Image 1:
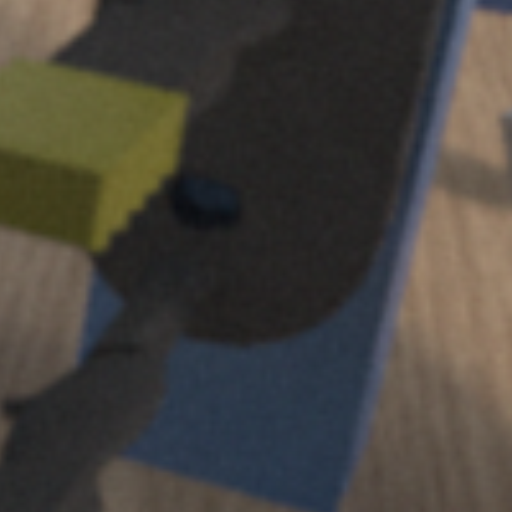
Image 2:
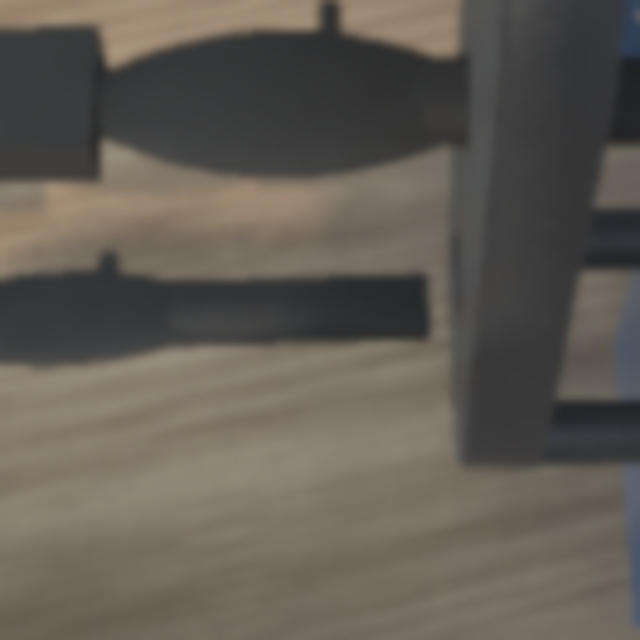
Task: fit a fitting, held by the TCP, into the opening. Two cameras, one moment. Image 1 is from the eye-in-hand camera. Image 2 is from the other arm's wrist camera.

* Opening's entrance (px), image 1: [202, 204]
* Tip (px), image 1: [181, 276]
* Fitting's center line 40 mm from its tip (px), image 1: [34, 490]
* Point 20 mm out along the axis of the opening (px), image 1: [137, 285]
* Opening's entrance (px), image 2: [456, 267]
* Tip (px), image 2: [429, 306]
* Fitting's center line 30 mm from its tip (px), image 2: [38, 318]
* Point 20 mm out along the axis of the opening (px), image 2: [182, 269]
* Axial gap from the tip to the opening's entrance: 1.8 mm
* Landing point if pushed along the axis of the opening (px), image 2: [452, 306]
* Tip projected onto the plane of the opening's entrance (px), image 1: [186, 269]
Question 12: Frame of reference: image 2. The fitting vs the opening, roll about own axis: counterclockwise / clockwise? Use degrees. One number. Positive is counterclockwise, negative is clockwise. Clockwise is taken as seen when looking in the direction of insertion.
23
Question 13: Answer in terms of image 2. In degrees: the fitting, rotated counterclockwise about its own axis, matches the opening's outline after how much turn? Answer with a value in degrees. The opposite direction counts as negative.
-23
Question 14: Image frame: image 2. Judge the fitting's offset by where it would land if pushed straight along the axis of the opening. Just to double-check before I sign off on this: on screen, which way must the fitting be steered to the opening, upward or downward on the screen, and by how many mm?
Upward, 2.9 mm
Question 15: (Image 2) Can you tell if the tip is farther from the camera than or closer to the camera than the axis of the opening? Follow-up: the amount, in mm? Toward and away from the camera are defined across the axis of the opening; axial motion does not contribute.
Farther, 5.5 mm
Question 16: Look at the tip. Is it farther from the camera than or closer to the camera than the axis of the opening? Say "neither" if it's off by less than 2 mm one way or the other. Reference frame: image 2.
Farther
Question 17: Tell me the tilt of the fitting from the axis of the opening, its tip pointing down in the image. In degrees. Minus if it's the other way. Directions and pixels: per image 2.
-1
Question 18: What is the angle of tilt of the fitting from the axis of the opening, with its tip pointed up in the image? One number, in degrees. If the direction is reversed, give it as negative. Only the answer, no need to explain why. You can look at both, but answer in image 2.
1
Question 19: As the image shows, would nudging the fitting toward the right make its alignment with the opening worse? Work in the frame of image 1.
No
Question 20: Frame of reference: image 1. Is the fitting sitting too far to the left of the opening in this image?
Yes
